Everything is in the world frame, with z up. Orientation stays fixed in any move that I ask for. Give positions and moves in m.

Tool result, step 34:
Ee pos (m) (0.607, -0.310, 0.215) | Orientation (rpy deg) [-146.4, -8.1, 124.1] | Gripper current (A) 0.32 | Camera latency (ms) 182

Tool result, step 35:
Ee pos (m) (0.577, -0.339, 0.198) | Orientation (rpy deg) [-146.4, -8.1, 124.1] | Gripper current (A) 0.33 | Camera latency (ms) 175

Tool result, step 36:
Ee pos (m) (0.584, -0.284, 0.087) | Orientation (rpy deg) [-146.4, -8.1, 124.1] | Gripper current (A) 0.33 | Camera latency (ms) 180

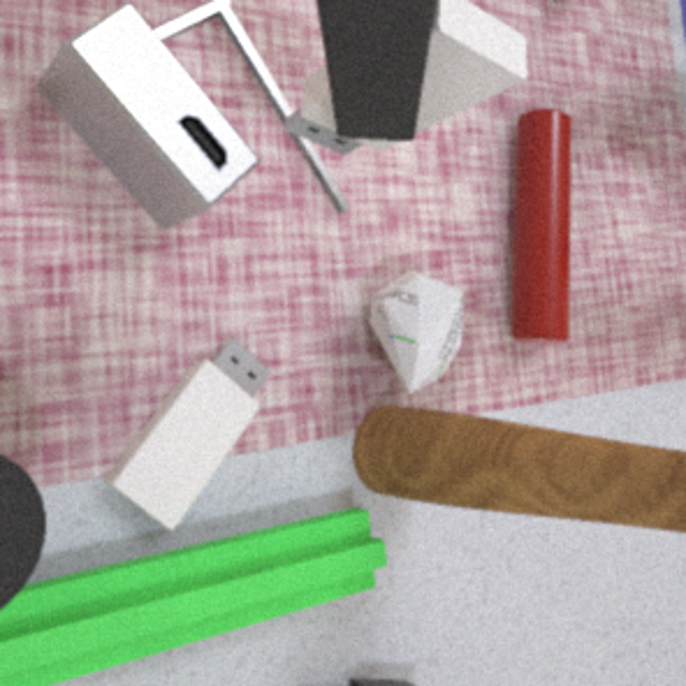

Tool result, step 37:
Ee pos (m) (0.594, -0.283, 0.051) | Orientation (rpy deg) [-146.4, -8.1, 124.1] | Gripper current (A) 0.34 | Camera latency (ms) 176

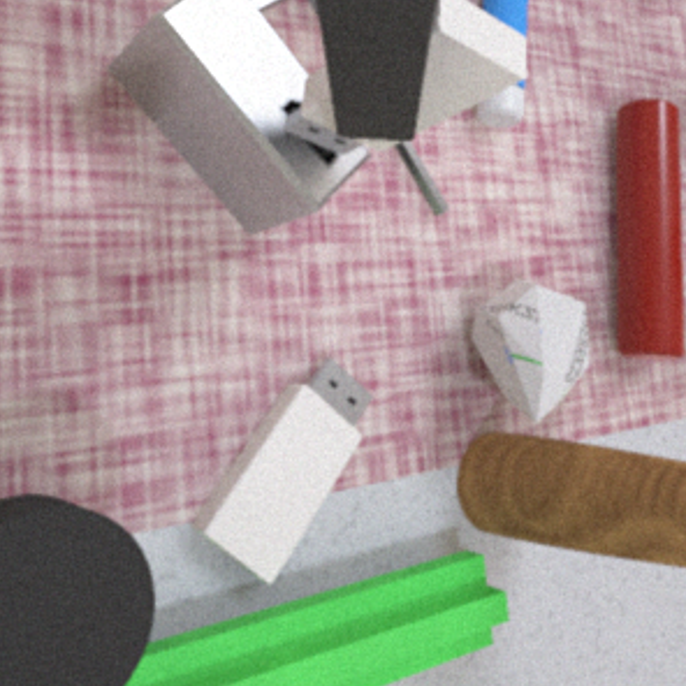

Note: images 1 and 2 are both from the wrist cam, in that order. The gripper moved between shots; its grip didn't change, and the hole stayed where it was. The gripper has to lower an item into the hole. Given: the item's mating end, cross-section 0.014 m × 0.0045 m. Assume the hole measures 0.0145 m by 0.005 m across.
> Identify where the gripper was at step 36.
(0.584, -0.284, 0.087)
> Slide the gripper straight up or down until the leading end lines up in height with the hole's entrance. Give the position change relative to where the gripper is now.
(0.000, 0.000, -0.003)
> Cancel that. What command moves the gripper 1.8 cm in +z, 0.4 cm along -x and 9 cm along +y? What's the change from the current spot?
(-0.004, 0.090, 0.018)
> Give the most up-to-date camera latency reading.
176 ms
